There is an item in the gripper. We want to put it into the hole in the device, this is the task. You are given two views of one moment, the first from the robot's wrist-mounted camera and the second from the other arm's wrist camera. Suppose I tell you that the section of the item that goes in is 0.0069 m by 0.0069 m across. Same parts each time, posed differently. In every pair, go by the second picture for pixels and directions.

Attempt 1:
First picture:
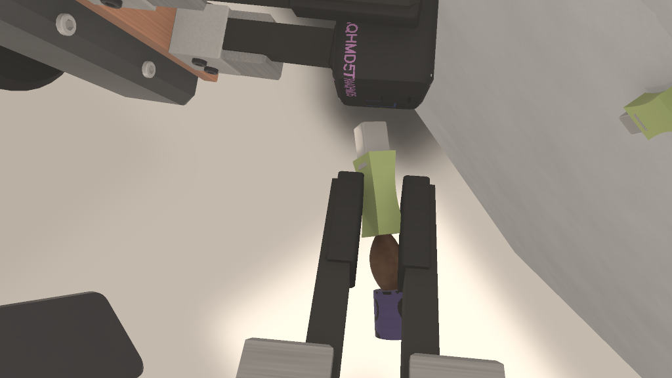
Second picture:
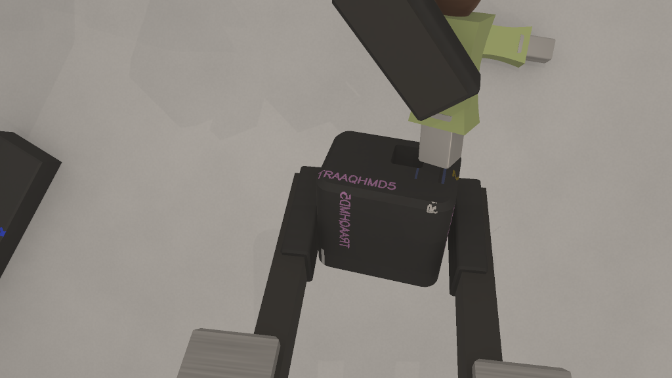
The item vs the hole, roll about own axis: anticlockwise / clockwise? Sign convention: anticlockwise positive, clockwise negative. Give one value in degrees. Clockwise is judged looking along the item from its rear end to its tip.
-21
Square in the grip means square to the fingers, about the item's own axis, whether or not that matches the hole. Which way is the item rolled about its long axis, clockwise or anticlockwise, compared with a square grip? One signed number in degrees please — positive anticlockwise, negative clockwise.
-22
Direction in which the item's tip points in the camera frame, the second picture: [0.01, 0.85, 0.52]

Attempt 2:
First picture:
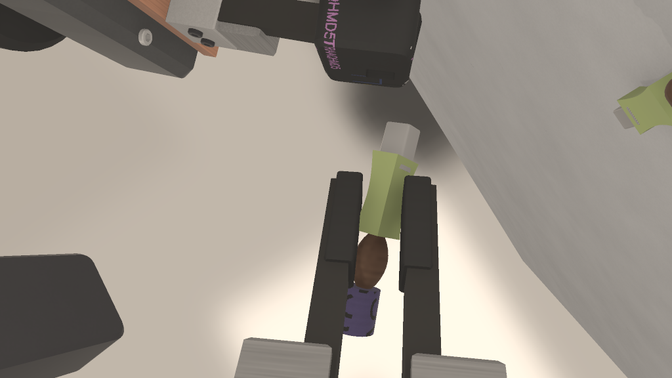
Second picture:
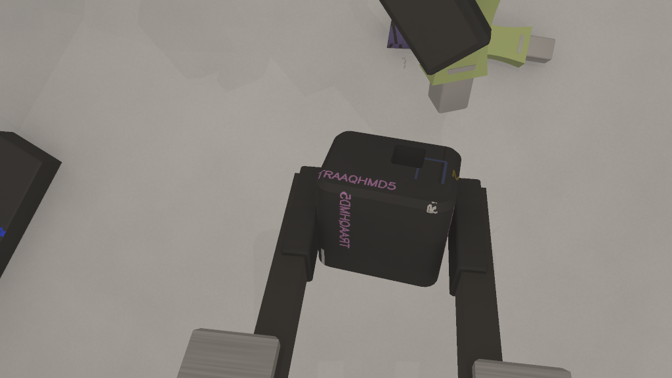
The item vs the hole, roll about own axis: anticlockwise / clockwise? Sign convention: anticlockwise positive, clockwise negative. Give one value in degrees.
30
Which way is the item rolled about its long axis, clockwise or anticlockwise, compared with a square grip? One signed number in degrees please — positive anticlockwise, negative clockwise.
30
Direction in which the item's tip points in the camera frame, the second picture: [0.02, 0.65, 0.76]

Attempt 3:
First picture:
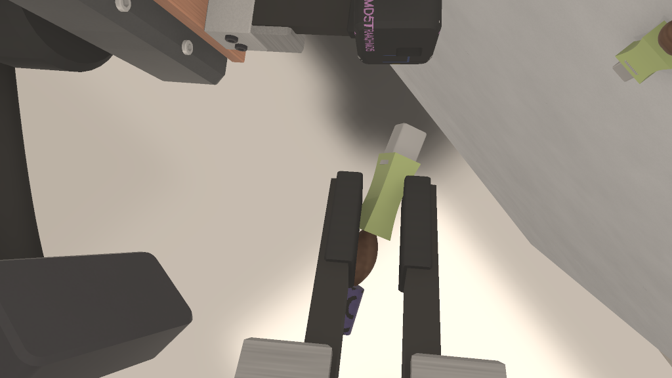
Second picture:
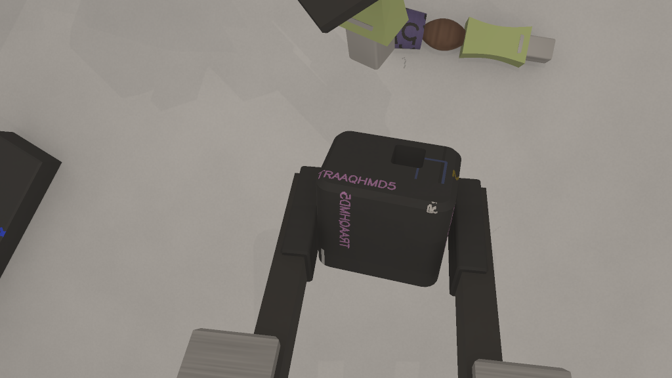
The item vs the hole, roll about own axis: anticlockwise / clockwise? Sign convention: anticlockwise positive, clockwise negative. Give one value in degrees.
-21
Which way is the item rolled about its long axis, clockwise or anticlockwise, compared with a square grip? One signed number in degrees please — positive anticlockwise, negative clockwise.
-21
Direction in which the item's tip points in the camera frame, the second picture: [0.11, 0.46, 0.88]
